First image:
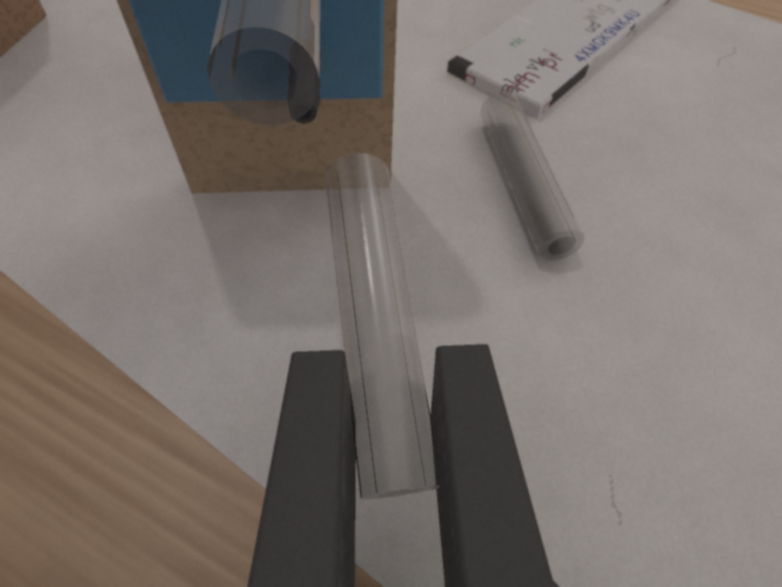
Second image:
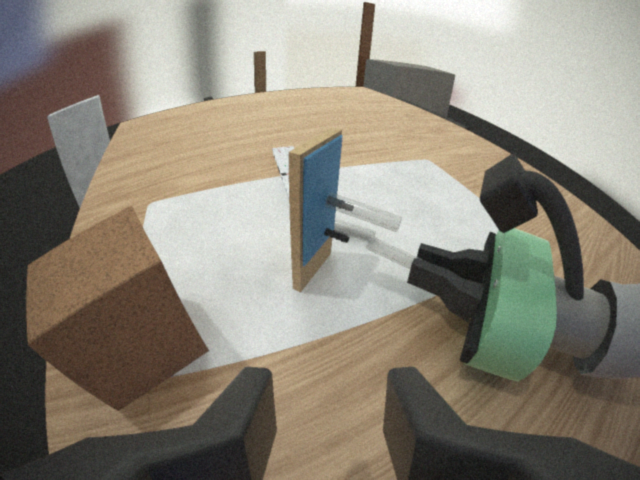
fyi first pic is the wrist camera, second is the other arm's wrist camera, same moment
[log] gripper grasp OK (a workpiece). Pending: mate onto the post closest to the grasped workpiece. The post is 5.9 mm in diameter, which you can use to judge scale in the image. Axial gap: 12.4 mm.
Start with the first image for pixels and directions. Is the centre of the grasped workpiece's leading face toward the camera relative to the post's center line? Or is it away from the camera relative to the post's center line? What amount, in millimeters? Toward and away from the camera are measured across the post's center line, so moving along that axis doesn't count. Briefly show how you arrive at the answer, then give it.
The first image: leading end at [356, 173], post at [303, 112]
The second image: leading end at [368, 242], post at [348, 240]
Let g be the gap along the axis, d the offset away from the first image's camera, and s the offset to the right in the first image
s ≈ 8.7 mm
In the first image it looks 8.6 mm out along the axis: 0.6 g + 0.8 d - 0.06 s = 8.6
In the second image it looks 14.0 mm out along the axis: 0.97 g + 0.16 d + 0.2 s = 14.0
Solving: g = 12.3 mm, d = 2.2 mm
Final answer: 2.2 mm away
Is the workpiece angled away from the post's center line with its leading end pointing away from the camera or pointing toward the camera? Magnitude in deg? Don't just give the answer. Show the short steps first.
If it were straight, the workpiece would be seen about 43° from end-on
It's seen about 52° from end-on
Its tail end leans 52 - 43 = 9° away from the camera, so its leading end points toward the camera
Final answer: 9° toward
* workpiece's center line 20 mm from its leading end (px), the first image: [372, 283]
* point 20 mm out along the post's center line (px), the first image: [300, 197]
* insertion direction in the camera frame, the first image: [-0.07, -0.82, 0.57]
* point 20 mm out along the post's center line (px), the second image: [374, 250]
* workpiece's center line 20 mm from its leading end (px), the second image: [393, 253]
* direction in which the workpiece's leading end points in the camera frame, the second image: [-0.90, -0.42, 0.14]
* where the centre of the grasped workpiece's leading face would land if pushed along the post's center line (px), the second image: [352, 236]
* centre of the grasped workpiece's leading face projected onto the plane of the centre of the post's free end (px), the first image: [354, 124]
